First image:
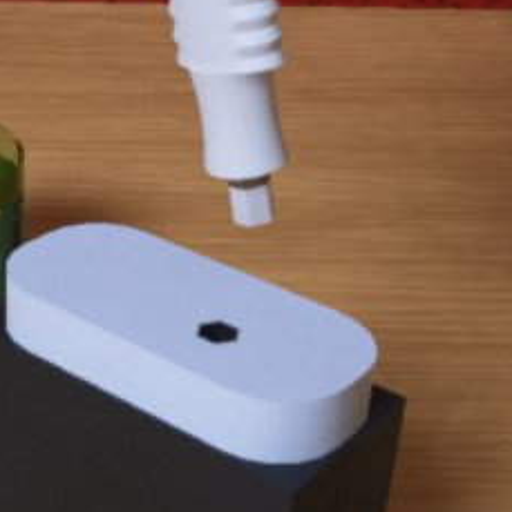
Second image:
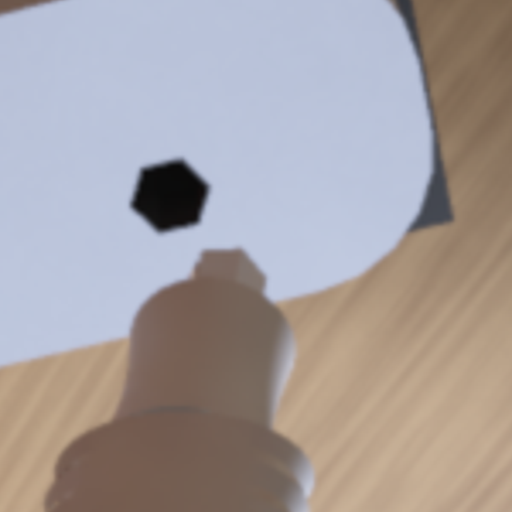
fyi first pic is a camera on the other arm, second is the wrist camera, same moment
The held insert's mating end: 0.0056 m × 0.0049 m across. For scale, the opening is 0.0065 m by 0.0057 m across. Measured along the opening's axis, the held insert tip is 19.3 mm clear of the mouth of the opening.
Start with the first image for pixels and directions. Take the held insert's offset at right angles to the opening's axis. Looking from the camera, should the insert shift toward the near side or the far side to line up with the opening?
Far side
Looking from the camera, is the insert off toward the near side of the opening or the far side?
Near side
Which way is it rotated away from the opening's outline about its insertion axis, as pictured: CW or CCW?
CW
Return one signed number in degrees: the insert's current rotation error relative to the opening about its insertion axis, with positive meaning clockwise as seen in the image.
6
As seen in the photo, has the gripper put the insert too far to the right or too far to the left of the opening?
It has put it too far to the right.
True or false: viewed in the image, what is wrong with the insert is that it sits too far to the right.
True
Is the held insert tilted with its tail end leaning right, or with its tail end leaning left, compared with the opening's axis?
Left
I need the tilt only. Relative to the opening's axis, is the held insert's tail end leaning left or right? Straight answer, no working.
Left
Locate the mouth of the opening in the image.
(218, 332)
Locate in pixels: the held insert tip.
(255, 218)
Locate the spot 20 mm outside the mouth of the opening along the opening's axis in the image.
(229, 204)
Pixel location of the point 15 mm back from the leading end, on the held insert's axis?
(238, 112)
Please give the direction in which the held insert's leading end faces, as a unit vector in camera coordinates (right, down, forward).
[0.19, 0.87, 0.46]
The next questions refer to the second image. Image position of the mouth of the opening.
(170, 196)
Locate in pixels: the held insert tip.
(227, 277)
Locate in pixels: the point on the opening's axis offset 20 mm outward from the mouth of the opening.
(173, 300)
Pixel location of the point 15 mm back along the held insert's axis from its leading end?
(198, 406)
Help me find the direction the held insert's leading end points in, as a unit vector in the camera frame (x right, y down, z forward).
[0.16, -0.63, 0.76]
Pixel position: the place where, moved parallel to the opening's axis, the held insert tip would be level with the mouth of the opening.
(218, 179)
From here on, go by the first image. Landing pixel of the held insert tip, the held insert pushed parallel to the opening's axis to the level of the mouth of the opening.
(242, 341)
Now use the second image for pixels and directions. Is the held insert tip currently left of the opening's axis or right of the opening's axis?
Right
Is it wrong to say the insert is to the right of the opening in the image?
No
